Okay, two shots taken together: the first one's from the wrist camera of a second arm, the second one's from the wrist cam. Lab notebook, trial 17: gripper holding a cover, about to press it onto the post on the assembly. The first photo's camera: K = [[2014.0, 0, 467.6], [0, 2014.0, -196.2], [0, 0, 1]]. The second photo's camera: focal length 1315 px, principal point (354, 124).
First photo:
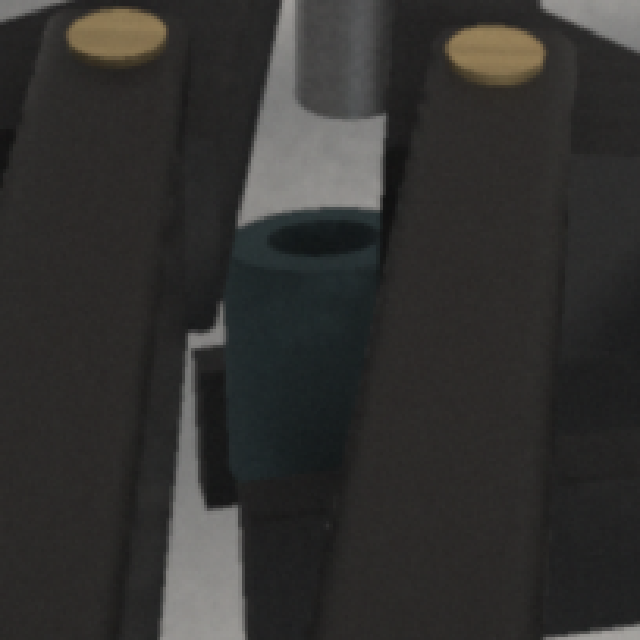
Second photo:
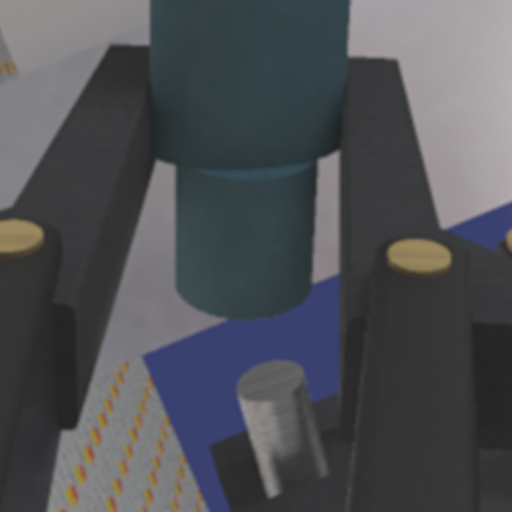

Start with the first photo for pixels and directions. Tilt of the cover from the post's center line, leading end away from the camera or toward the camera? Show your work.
Leading end at (323, 237)
10 mm back along its center line: (328, 373)
If it were straight, that would be at (320, 356)
The difference has a component of 21.4 px toward the camera
At about 8.53 px/mm, that's 21.4 / 8.53 = 2.5 mm
Its back end leans asin(2.5 / 10) = 14° that way, so its leading end points away from the camera
=> Away
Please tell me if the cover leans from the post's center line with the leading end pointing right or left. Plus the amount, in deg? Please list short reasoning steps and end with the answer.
Leading end at (323, 237)
10 mm back along its center line: (328, 373)
If it were straight, that would be at (320, 356)
The difference has a component of 8.7 px right
At about 13.95 px/mm, that's 8.7 / 13.95 = 0.6 mm
Its back end leans asin(0.6 / 10) = 3° that way, so its leading end points left
=> Left, 3°
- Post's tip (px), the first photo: (348, 93)
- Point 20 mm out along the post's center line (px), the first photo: (341, 338)
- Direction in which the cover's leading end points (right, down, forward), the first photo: [-0.03, -0.99, -0.11]
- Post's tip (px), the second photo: (270, 380)
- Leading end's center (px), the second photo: (243, 284)
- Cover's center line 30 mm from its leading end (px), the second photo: (251, 18)
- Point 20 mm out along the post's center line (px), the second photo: (226, 221)
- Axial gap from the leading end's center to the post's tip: 11.5 mm
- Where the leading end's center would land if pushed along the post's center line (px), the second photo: (268, 373)
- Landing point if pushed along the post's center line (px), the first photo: (327, 92)
